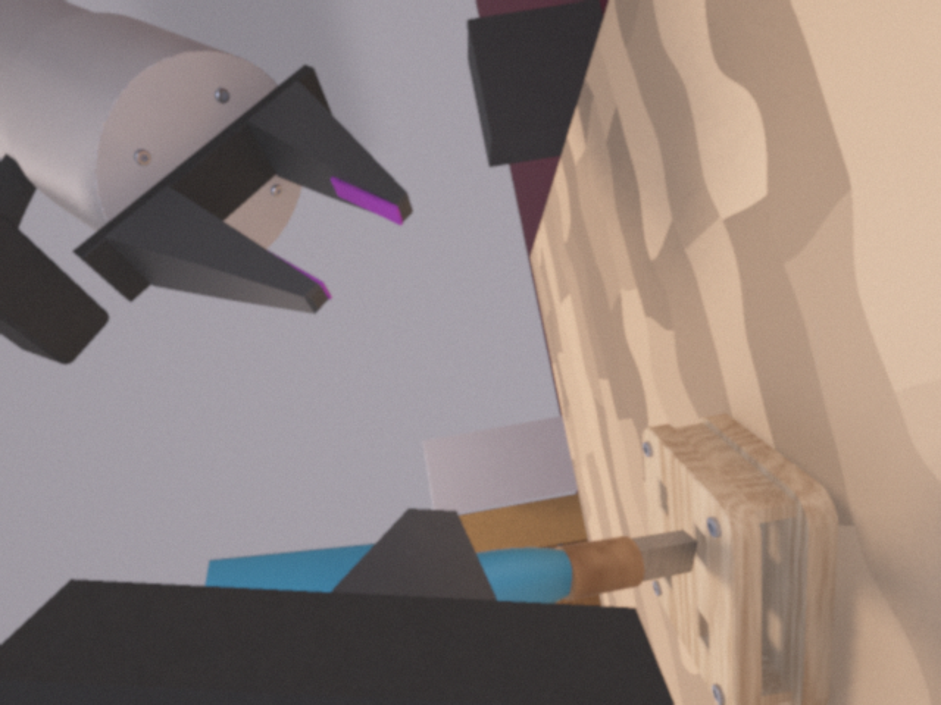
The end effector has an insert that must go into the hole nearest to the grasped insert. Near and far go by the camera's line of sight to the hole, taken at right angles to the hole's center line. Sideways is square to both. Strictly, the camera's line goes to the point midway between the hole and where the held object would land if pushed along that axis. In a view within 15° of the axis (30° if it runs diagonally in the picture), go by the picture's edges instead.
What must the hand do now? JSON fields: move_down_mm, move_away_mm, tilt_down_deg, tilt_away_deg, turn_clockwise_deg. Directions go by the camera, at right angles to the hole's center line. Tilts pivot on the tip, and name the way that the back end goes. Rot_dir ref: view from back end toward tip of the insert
{"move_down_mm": -0.3, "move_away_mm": 0.2, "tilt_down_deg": 0, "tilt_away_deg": 19, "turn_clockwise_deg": 0}
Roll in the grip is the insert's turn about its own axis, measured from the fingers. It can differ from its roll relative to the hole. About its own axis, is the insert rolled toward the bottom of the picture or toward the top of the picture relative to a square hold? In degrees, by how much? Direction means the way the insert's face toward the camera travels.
0°
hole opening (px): (699, 546)
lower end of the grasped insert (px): (688, 550)
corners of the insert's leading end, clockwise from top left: (684, 529), (698, 540), (692, 571), (678, 559)
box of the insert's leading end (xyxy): [678, 529, 698, 571]
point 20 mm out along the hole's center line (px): (607, 563)
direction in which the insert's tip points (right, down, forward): [0.94, -0.03, 0.33]
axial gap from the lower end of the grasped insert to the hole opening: 0.27 cm
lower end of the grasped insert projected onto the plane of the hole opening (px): (700, 548)
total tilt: 19°
